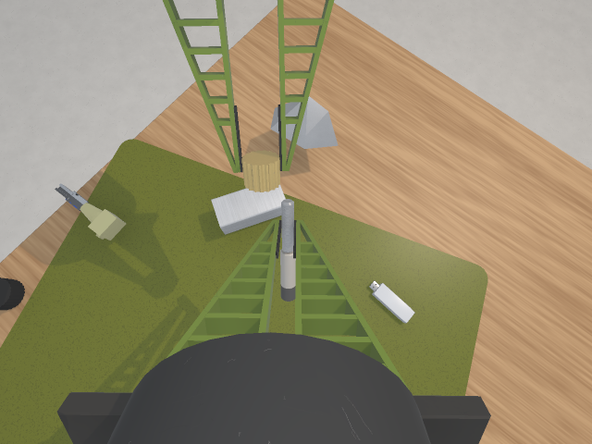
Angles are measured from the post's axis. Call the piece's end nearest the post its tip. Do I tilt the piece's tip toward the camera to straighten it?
Yes.
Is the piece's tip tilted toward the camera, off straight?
No.
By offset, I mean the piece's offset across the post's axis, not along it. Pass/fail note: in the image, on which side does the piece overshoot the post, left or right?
Left
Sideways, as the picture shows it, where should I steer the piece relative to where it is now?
Further right
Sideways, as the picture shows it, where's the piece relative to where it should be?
Too far left
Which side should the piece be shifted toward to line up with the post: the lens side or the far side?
the lens side
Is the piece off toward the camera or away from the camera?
away from the camera
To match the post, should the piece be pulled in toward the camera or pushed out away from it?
Pulled in
